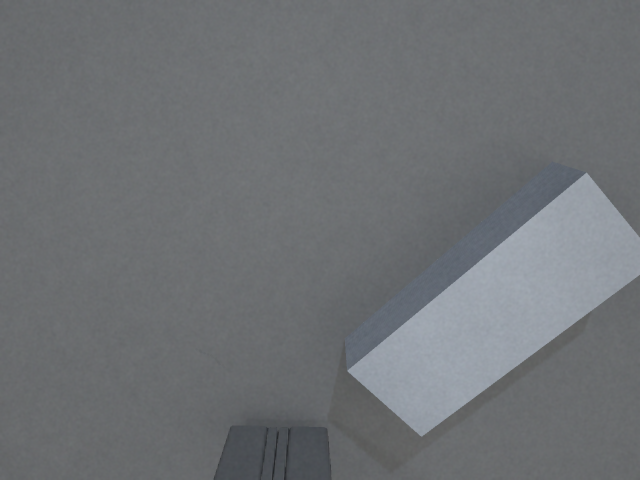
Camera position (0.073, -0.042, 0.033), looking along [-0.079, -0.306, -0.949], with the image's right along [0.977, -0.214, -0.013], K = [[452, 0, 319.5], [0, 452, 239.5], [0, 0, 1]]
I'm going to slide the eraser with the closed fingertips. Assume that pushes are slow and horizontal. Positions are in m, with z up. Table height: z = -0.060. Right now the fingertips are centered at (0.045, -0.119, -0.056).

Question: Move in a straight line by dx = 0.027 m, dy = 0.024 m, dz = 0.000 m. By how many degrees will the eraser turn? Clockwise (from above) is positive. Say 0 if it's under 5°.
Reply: 7
